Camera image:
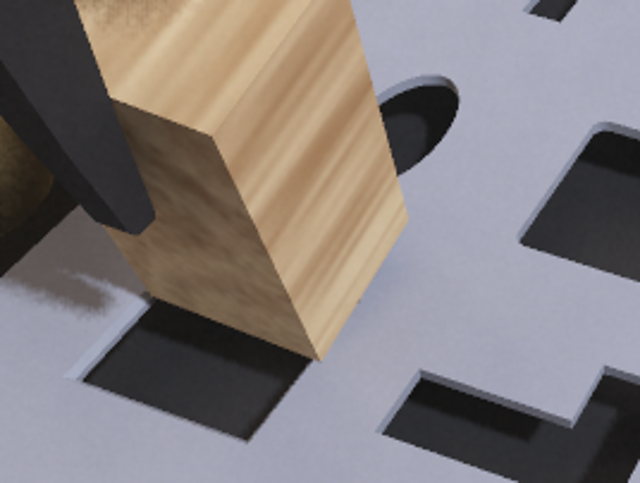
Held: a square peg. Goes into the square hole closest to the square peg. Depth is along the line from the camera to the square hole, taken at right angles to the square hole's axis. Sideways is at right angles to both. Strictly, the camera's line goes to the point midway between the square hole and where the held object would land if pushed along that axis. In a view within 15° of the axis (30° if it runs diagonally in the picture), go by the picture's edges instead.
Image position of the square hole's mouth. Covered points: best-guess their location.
(216, 337)
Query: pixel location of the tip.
(283, 256)
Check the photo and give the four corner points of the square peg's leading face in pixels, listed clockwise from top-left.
(248, 158), (408, 219), (321, 362), (151, 295)
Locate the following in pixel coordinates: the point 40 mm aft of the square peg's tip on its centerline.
(186, 48)
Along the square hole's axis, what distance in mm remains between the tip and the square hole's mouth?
3.8 mm
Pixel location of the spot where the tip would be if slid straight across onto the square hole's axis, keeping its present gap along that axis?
(208, 318)
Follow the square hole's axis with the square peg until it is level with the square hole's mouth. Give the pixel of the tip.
(289, 275)
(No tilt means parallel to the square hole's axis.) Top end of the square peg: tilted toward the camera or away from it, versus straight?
Toward
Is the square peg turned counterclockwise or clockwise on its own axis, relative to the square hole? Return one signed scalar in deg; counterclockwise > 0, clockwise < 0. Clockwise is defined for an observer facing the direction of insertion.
0.0
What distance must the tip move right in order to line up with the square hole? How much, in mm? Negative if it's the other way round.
-13.4
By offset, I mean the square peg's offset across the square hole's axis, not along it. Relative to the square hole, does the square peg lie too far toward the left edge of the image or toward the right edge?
It lies too far toward the right edge.
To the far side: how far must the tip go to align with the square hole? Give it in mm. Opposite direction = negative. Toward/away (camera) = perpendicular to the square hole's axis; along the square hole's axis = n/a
-8.4
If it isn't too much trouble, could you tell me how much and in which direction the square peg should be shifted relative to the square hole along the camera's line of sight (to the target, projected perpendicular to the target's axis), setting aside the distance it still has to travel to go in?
8.4 mm toward the camera
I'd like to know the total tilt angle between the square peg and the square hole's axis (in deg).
11.2 deg
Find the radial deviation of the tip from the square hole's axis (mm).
15.8 mm
